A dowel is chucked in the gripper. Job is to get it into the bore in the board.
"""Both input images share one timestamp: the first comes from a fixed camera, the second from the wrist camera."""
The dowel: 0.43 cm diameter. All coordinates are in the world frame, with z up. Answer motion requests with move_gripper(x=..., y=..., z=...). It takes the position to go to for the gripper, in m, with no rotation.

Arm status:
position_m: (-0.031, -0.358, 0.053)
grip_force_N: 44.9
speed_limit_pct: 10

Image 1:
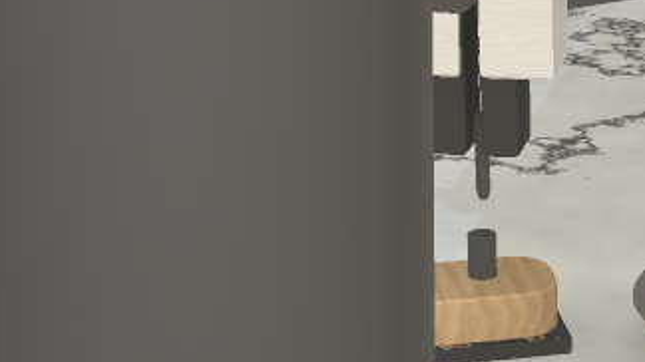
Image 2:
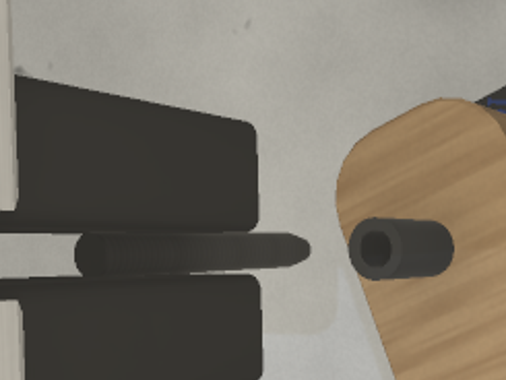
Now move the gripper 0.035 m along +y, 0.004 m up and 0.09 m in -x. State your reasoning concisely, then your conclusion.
Now at (-0.031, -0.358, 0.053)
Move by (-0.090, 0.035, 0.004)
x: -0.031 - 0.090 = -0.121
y: -0.358 + 0.035 = -0.323
z: 0.053 + 0.004 = 0.057
Answer: move_gripper(x=-0.121, y=-0.323, z=0.057)
